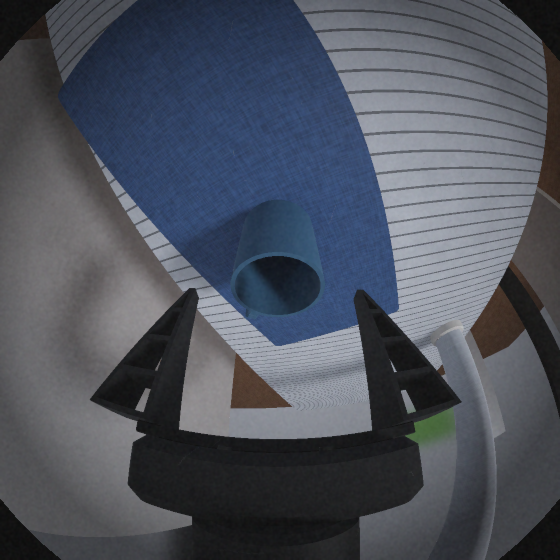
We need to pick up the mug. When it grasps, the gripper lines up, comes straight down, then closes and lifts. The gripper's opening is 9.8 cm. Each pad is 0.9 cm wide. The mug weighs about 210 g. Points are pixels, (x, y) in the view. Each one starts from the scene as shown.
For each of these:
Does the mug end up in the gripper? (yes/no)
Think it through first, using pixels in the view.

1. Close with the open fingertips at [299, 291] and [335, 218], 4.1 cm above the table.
Way in: clear.
The fingers overlap it by 4.7 cm from their tips.
They meet a corner or a slope.
That's too steep for friction to hold.
Answer: no

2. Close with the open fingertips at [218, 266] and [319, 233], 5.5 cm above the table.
Way in: clear.
The fingers overlap it by 3.3 cm from their tips.
Width at the pads: 7.4 cm
Once gripped, the pads press on it about 10° from head-on.
Weight: about 210 g
Center of mass: [275, 255], 2.3 cm horizontally from the middle of where it's gripped
The pads can hold that.
Answer: yes

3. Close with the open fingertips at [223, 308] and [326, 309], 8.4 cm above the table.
Way in: clear.
The fingers overlap it by 0.4 cm from their tips.
They only catch its edge, so the first finger pushes it aside.
Answer: no

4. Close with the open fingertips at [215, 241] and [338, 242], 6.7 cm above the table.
Way in: clear.
The fingers overlap it by 2.1 cm from their tips.
They meet a corner or a slope.
That's too steep for friction to hold.
Answer: no

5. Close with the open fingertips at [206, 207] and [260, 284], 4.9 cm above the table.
Way in: a finger hits the mug at [262, 313].
Answer: no

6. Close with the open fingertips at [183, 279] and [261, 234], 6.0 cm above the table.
Way in: a finger hits the mug at [265, 256].
Answer: no
